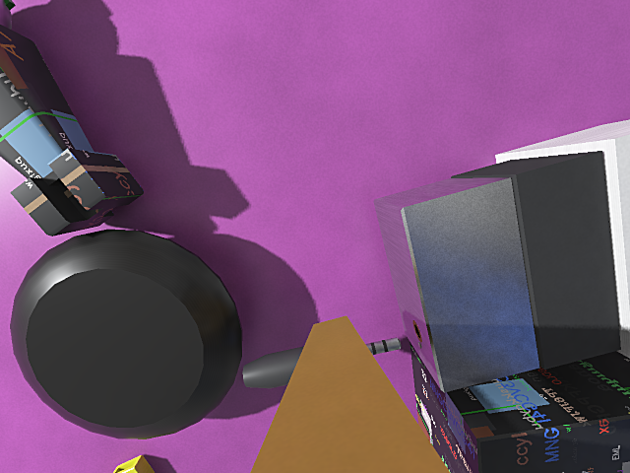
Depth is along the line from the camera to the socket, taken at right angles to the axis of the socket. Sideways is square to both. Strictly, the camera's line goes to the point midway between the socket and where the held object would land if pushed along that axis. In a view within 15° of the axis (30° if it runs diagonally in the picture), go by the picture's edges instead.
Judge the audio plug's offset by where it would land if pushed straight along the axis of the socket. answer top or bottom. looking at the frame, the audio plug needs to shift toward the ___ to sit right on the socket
top

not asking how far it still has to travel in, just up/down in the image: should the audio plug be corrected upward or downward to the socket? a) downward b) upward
b

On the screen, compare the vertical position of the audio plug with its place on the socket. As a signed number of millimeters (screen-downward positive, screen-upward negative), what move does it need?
-2 mm

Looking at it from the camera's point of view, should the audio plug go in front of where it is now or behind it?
behind

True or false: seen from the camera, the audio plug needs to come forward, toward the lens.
False

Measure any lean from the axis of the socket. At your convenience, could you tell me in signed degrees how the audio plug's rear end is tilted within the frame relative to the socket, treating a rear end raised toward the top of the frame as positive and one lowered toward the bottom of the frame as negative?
+3°
